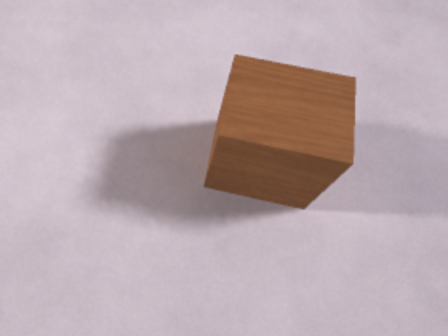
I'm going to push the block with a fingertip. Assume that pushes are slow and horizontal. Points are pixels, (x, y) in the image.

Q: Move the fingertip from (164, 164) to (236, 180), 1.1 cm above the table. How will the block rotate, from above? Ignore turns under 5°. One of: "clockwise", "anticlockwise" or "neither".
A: anticlockwise
